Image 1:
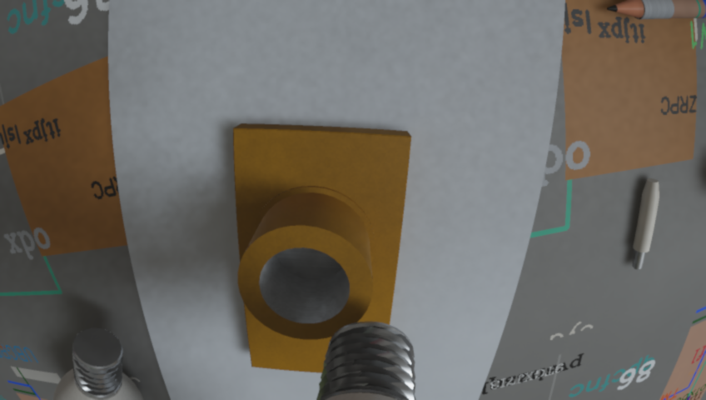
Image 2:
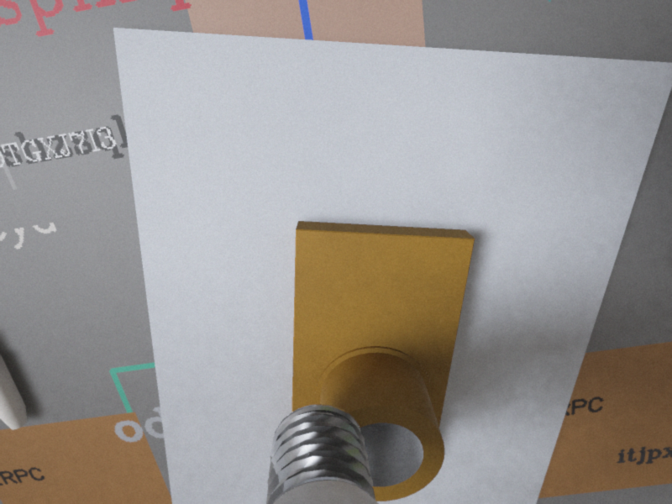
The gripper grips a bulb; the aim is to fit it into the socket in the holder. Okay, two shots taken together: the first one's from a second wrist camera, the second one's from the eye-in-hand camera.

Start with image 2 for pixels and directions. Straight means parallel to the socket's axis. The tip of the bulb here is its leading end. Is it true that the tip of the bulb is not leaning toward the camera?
Yes
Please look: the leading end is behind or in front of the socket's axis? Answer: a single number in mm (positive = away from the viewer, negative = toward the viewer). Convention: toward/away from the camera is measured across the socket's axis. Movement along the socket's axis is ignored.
-17.1
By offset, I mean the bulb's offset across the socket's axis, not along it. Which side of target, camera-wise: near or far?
Near.
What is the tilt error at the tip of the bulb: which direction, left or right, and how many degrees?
Left, 5°
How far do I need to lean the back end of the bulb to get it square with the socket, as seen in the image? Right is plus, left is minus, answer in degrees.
-5°
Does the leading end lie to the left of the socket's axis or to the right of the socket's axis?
left
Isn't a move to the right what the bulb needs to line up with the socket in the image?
Yes
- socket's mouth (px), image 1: x=304, y=288
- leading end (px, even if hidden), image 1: x=370, y=350
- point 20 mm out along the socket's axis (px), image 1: x=295, y=331
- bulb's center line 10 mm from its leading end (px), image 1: x=368, y=375
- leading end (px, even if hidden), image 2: x=317, y=440
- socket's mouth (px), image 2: x=381, y=456
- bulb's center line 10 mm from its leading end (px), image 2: x=319, y=468
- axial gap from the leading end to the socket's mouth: 9.3 mm
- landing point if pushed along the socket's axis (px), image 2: x=319, y=415
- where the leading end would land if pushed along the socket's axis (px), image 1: x=369, y=330
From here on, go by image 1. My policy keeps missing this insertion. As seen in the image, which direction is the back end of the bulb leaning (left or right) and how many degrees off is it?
Left, 5 degrees
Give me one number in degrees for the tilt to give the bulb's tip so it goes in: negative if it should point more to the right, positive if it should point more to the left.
+5°
